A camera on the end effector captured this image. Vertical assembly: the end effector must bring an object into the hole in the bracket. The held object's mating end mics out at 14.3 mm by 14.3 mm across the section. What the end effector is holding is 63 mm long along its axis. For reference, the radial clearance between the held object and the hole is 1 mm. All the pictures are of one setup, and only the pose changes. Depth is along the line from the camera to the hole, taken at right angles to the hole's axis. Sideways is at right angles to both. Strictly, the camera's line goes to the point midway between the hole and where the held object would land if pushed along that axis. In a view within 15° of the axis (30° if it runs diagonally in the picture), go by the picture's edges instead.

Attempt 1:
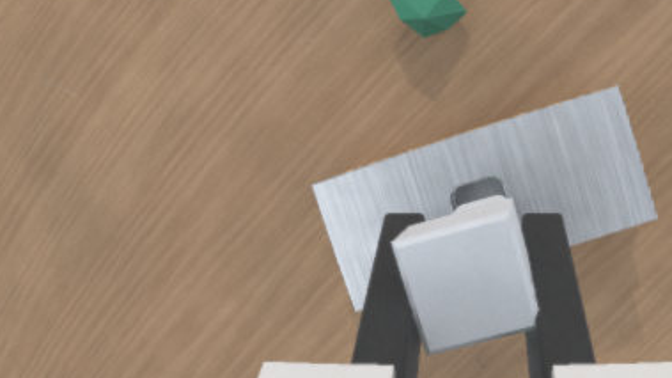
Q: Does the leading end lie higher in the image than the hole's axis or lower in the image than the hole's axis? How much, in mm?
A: 1.7 mm lower

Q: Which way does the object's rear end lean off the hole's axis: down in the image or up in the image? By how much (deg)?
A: 1 deg down

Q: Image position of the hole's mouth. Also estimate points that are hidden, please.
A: [481, 208]

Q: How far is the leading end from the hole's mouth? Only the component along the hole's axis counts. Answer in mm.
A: Can't tell exactly when looking along the axis: about 17 to 37 mm. A look from the side would settle it.

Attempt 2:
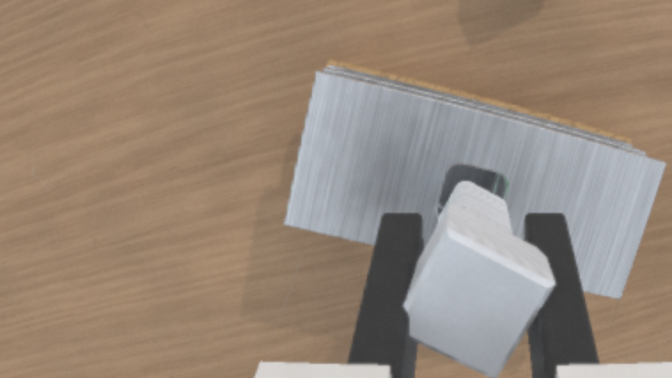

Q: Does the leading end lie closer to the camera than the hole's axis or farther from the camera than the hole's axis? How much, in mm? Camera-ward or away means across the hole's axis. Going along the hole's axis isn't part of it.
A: 1.8 mm farther

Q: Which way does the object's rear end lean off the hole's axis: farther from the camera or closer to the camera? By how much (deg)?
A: 4 deg closer

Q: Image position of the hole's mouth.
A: [472, 198]

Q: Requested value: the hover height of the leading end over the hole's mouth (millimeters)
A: 7.6

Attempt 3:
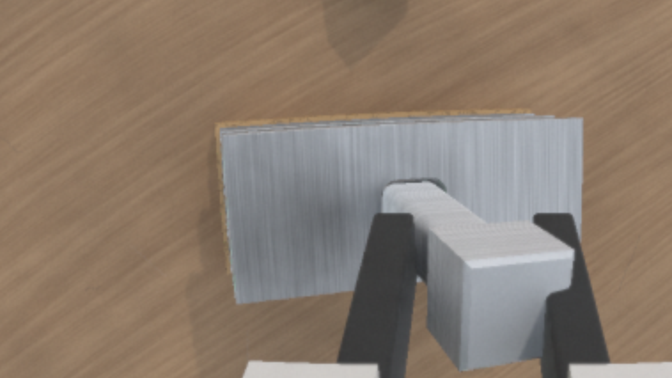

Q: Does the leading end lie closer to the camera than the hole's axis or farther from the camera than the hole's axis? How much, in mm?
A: 2.2 mm closer

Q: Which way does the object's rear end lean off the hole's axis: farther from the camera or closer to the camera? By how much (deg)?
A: 3 deg farther

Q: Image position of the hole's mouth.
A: [414, 212]

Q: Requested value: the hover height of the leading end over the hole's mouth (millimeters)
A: 2.3

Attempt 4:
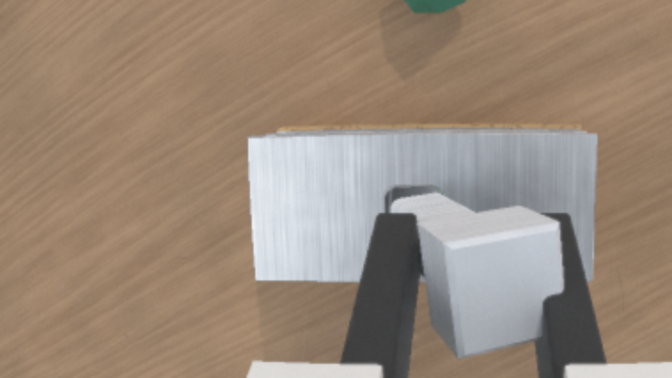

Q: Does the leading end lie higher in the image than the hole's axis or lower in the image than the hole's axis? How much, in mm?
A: 0.7 mm higher

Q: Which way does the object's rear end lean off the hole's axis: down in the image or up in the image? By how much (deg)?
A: 0 deg

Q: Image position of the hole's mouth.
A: [413, 216]

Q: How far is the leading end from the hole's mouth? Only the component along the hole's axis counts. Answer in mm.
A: Can't tell exactly when looking along the axis: about 4 to 23 mm. A look from the side would settle it.

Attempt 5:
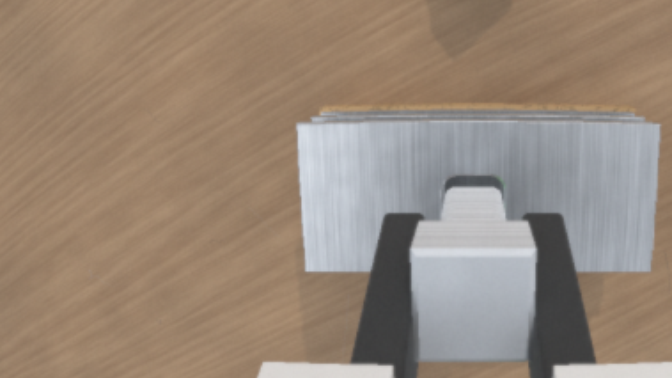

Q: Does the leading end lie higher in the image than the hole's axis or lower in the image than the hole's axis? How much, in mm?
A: 0.0 mm

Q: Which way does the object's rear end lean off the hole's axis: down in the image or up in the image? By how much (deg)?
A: 0 deg

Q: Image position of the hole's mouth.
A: [473, 206]

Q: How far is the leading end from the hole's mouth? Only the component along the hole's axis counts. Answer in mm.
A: Can't tell exactly when looking along the axis: about 0 to 17 mm. A look from the side would settle it.

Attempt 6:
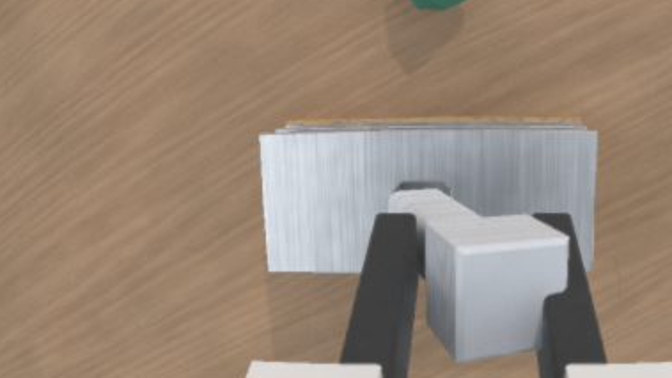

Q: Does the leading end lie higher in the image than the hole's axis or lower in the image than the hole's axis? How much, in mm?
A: 2.6 mm higher

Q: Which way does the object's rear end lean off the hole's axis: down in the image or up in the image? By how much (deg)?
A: 1 deg down

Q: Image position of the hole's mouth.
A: [421, 210]

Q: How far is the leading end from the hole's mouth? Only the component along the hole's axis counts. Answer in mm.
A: Can't tell exactly when looking along the axis: about 11 to 31 mm. A look from the side would settle it.

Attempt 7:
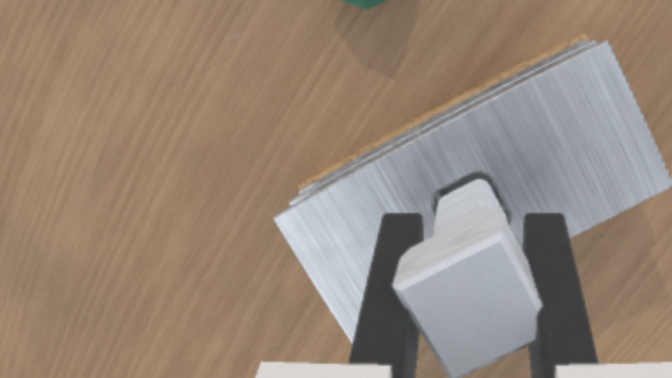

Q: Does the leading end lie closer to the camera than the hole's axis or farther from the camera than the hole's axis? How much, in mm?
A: 0.3 mm farther

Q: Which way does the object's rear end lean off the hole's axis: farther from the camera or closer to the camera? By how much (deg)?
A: 0 deg

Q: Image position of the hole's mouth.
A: [471, 210]

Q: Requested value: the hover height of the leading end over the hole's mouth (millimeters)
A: 0.8
